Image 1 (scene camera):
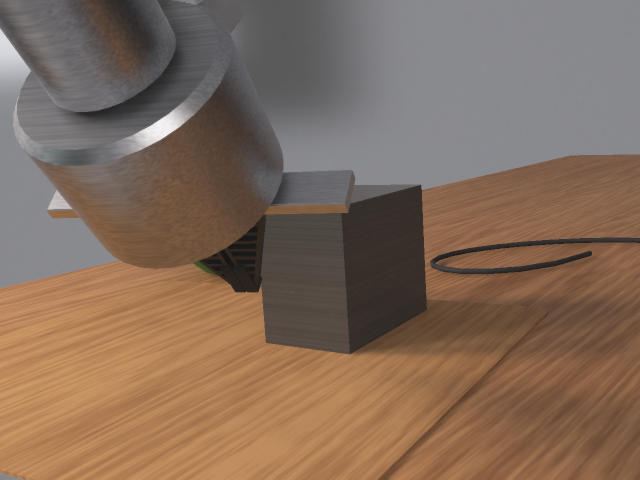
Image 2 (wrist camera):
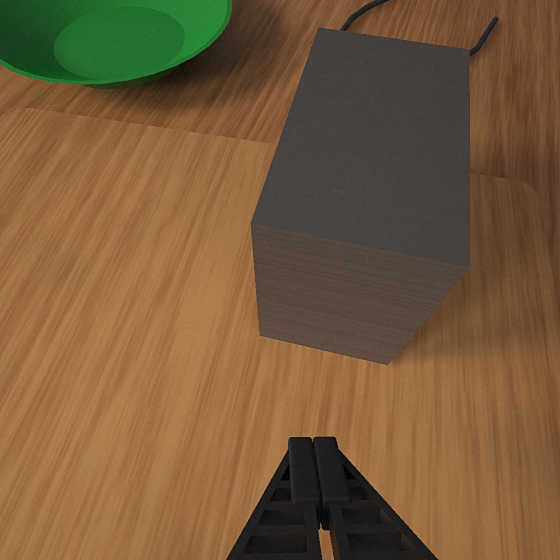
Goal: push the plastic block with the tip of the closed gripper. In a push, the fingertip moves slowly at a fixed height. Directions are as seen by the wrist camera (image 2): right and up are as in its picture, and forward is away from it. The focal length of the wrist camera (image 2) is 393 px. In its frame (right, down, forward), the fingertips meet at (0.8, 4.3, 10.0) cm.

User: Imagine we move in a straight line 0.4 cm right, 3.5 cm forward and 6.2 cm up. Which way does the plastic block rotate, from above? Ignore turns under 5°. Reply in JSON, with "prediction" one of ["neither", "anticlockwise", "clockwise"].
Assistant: {"prediction": "clockwise"}

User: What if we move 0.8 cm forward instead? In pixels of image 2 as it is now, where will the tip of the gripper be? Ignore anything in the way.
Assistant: (309, 436)

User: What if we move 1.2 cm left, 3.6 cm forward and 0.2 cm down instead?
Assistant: (269, 411)
